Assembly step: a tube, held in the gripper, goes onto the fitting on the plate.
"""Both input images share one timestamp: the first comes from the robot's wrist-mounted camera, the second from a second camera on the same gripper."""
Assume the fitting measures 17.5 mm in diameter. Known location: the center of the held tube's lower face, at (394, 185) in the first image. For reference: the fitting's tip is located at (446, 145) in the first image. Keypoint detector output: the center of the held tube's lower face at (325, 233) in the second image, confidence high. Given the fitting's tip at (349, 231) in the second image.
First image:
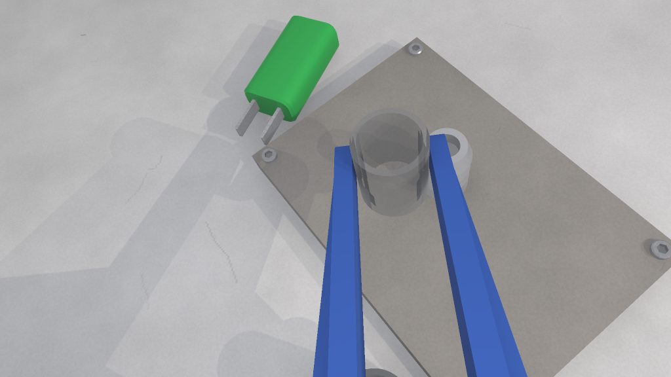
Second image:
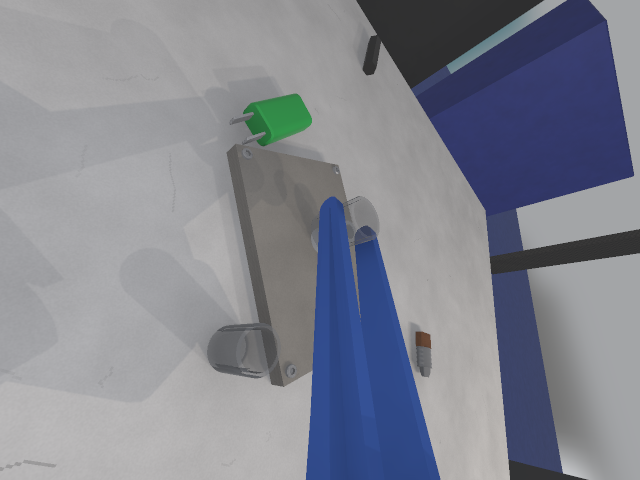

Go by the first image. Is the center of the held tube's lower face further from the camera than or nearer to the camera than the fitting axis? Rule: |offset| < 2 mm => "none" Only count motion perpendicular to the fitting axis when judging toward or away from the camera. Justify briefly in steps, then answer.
The first image: leading end at (394, 185), fitting at (446, 145)
The second image: leading end at (325, 233), fitting at (349, 231)
Let g be the gap along the axis, d the offset away from the first image's camera, and s the offset to the right in the first image
s ≈ -16.5 mm
In the first image it looks -13.8 mm out along the axis: 0.51 g + 0.85 d + 0.09 s = -13.8
In the second image it looks -12.2 mm out along the axis: 0.81 g + 0.46 d + 0.37 s = -12.2
Solving: g = 1.1 mm, d = -15.1 mm
Answer: nearer
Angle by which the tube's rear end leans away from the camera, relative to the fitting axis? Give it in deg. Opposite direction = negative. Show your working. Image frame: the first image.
If it were straight, the tube would be seen about 26° from end-on
It's seen about 27° from end-on
Its rear end leans 27 - 26 = 1° further from the camera, so its leading end points nearer to the camera
Answer: 1
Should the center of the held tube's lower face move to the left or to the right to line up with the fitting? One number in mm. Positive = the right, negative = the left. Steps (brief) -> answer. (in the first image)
Leading end at (394, 185), fitting at (446, 145)
Gap along the axis ≈ 1.2 mm
Pushed straight on, it lands at (394, 187)
Its miss has a component of 52.1 px to the left
Scale that way ≈ 3.16 px/mm
Offset = 52.1 / 3.16 = 16.5 mm
Answer: 16.5
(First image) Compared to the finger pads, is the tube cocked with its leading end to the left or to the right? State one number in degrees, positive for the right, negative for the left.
0
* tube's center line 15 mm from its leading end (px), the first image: (391, 162)
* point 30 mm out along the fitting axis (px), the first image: (452, 88)
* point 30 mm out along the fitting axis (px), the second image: (393, 216)
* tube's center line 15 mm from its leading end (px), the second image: (347, 225)
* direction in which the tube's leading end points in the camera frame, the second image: [-0.70, 0.25, 0.67]
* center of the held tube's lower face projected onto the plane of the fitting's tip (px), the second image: (323, 233)
